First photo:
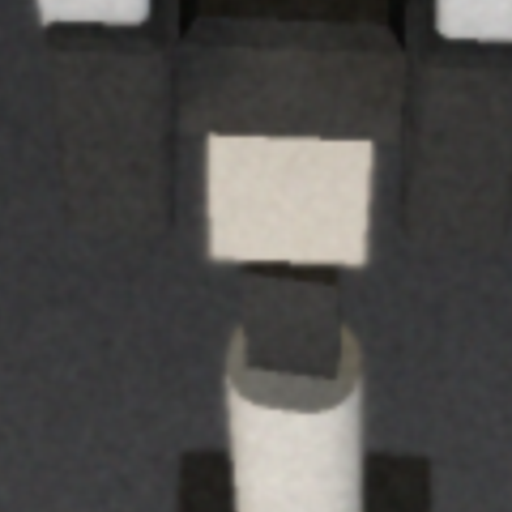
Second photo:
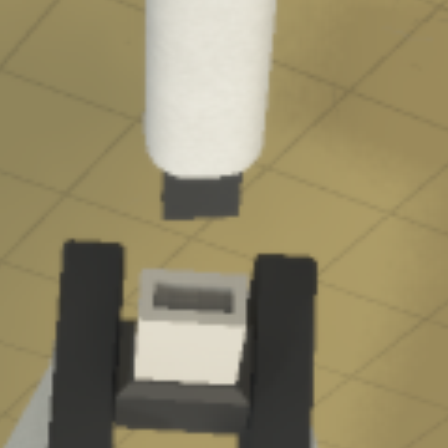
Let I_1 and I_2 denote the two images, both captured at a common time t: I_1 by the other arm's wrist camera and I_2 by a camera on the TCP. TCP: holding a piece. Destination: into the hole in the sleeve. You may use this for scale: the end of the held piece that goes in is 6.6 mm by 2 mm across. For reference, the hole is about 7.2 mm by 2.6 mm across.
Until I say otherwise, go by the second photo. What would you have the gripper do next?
Swing the piece's rear end 2° to the right and 2° toward the viewer, pivoting on its tip. Twist it 7° clockwise, as seen from its rear end. Move the piece 4 mm toward the viewer. Then push it straight in.
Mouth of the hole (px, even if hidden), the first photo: (288, 227)
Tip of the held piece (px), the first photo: (290, 267)
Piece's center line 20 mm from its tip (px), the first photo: (295, 411)
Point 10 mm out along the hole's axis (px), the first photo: (286, 313)
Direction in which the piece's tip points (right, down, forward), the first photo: [0.03, -0.35, -0.94]
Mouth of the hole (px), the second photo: (193, 297)
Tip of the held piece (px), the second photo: (200, 209)
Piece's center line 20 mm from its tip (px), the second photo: (206, 86)
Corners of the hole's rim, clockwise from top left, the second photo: (154, 281), (233, 287), (232, 313), (153, 307)
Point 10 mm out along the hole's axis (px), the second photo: (199, 249)
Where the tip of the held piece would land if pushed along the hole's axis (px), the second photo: (193, 259)
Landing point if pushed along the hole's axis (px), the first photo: (292, 178)
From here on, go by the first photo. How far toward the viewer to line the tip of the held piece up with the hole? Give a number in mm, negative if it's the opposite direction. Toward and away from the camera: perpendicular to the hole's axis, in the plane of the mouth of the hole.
4
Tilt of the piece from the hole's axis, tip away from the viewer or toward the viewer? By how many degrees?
Toward, 2°
